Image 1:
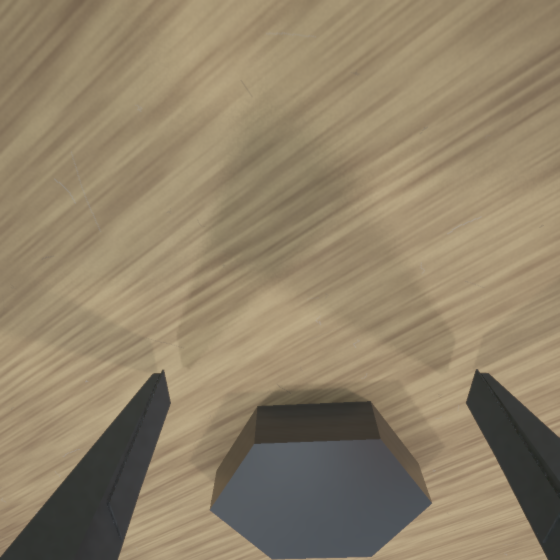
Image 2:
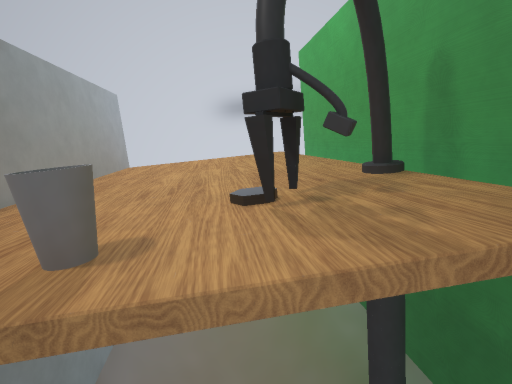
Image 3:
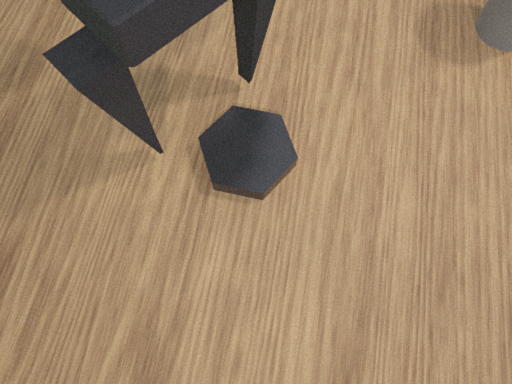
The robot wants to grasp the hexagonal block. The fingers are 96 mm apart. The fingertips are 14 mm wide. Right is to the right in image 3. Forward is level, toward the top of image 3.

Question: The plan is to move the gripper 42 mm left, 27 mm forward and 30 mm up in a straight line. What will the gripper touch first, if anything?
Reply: Nothing
